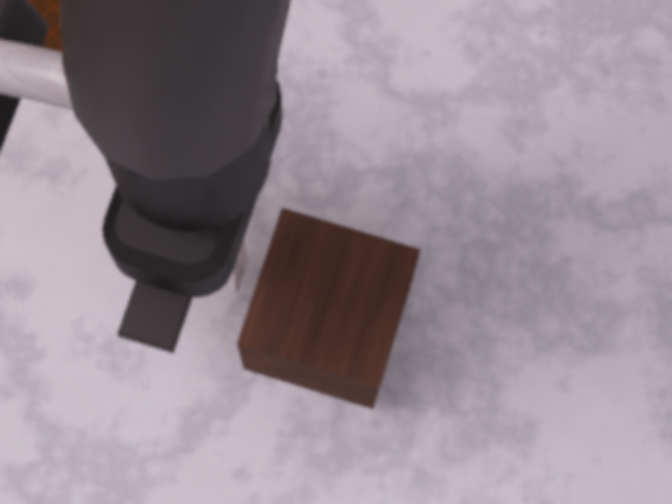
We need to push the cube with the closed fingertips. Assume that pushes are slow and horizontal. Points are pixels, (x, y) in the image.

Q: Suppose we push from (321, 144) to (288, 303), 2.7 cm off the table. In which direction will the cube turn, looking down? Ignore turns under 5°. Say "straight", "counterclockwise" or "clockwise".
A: counterclockwise
